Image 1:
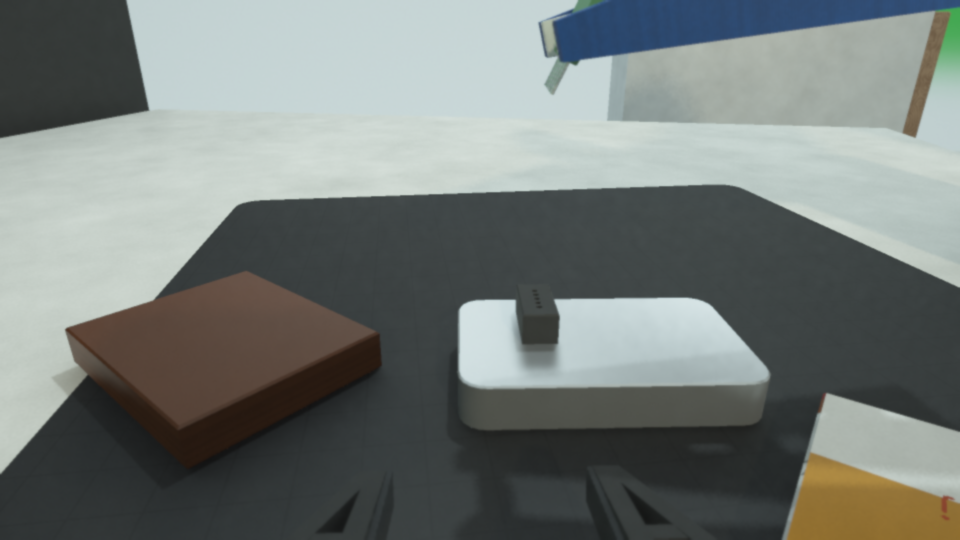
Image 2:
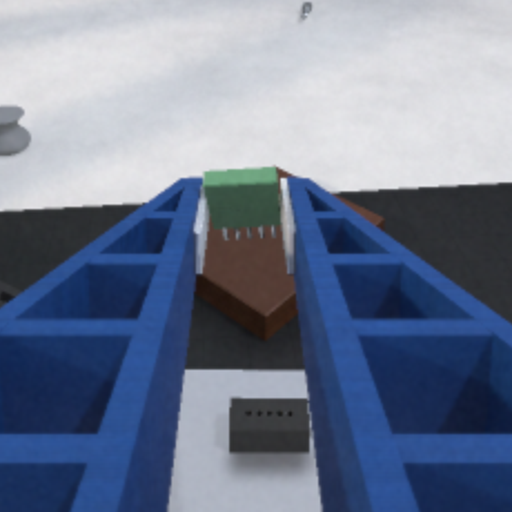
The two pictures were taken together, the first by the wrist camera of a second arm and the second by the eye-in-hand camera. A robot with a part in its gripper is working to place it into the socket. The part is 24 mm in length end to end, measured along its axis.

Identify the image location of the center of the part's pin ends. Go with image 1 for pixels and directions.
x=548, y=89
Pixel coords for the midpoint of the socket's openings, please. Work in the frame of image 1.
x=536, y=298
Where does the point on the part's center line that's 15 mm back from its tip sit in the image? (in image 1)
x=581, y=24
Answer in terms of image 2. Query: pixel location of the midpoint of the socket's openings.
x=269, y=413
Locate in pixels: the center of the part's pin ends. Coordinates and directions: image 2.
x=250, y=236
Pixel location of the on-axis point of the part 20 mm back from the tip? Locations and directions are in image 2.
x=241, y=188
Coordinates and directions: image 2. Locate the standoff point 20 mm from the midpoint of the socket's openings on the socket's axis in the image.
x=270, y=353
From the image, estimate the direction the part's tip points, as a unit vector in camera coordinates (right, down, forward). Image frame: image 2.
[0.09, 0.63, 0.77]
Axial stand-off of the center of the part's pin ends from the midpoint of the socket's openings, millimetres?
53.9 mm
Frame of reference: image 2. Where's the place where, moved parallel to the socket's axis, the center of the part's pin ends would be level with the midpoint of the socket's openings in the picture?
x=249, y=412
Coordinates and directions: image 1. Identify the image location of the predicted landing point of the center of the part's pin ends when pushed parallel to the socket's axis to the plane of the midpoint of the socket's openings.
x=539, y=306
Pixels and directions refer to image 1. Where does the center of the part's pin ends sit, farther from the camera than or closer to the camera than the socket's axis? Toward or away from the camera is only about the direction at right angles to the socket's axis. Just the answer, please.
closer
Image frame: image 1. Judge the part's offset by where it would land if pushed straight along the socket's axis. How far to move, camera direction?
4.9 mm away from the camera.
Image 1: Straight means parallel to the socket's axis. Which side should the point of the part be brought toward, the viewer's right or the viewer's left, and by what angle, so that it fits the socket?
The viewer's right, 25°
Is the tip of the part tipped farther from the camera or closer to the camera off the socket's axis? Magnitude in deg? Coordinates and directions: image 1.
farther, 2°
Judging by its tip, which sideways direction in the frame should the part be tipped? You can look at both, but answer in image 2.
Left
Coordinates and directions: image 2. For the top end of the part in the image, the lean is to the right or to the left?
left
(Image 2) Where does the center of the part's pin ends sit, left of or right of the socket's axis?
left
